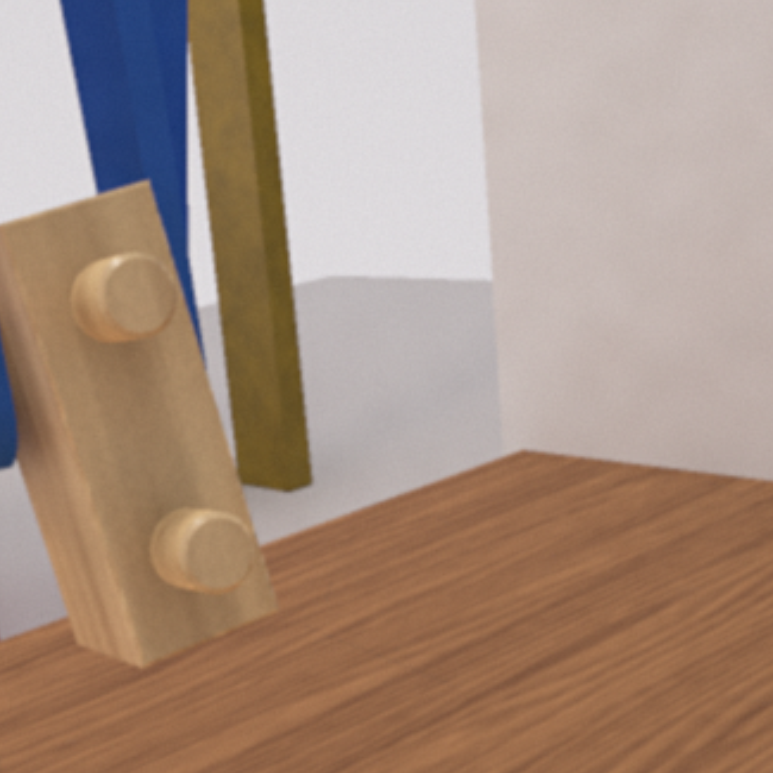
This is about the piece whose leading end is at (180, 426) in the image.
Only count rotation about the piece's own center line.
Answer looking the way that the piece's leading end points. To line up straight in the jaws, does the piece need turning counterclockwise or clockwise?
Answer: counterclockwise
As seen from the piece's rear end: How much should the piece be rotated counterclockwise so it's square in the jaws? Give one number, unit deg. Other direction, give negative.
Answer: +7.4
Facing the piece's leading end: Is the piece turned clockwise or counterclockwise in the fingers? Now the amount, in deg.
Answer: counterclockwise, 7.4°
